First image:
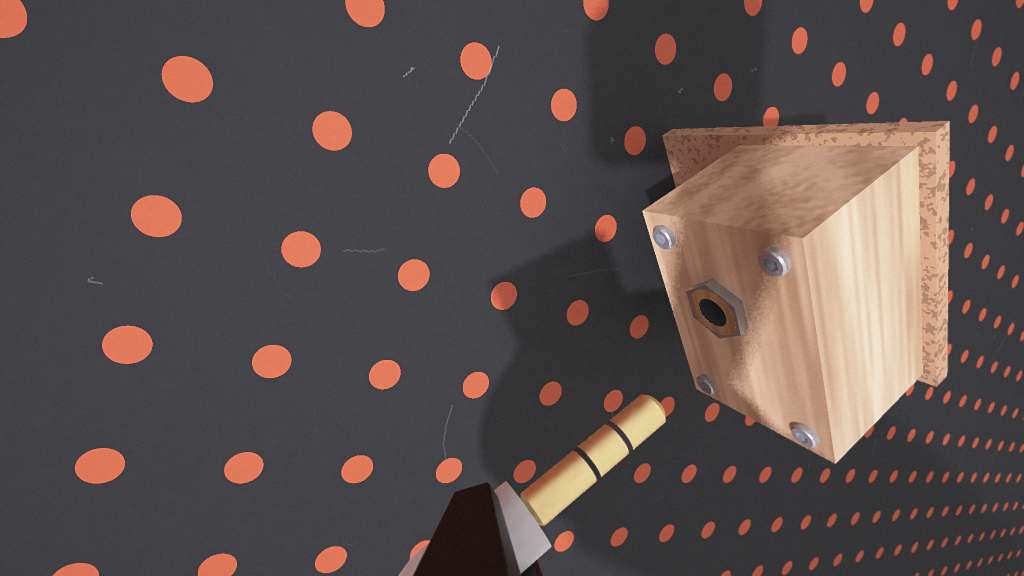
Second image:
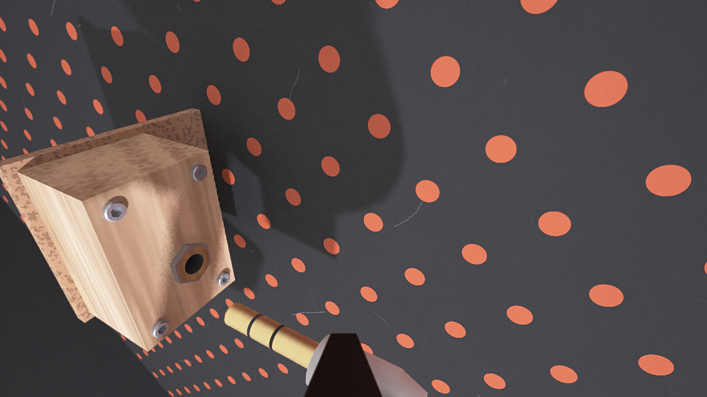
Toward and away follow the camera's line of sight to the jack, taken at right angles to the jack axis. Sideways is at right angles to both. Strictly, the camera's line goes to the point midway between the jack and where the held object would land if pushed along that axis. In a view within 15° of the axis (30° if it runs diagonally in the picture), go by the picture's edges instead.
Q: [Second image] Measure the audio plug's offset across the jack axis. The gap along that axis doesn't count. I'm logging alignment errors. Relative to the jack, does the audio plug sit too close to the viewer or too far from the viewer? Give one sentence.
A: It sits too close to the viewer.
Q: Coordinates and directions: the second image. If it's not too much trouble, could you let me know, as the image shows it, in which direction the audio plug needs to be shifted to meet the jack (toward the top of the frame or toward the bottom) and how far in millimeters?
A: Toward the top of the frame, 7.7 mm
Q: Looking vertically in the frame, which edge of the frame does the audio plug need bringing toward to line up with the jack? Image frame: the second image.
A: The top edge
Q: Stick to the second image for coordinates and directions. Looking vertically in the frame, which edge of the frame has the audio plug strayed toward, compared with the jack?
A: The bottom edge
